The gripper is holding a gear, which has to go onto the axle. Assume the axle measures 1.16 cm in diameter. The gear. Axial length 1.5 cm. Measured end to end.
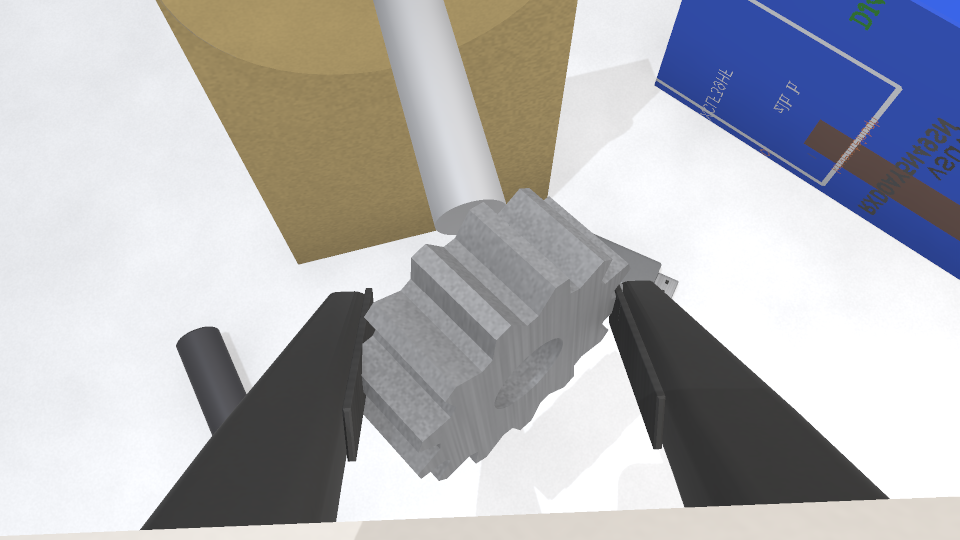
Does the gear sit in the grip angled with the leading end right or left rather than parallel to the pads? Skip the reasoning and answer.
left

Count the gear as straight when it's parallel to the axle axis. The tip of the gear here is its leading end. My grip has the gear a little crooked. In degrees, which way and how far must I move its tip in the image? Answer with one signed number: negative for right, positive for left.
-28°

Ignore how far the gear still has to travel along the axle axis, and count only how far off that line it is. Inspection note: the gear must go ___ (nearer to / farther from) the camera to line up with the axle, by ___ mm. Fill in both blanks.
Farther from, 8.6 mm

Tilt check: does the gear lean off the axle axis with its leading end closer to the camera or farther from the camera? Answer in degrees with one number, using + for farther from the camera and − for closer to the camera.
+6

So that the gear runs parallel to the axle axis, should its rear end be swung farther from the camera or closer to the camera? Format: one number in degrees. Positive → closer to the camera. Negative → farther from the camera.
-6

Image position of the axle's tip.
(471, 217)

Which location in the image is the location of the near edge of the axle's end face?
(467, 202)

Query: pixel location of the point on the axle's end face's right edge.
(507, 207)

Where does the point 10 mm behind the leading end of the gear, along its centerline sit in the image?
(503, 349)

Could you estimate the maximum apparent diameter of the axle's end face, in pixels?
75 px

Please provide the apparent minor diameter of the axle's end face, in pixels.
30 px

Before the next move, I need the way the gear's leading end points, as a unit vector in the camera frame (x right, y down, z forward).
[-0.67, -0.63, 0.39]

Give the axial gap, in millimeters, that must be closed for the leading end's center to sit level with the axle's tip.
15.4 mm

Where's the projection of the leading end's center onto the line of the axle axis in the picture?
(497, 308)

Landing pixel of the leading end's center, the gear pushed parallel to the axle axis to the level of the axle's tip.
(428, 205)

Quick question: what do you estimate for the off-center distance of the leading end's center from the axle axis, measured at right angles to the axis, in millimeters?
10.3 mm
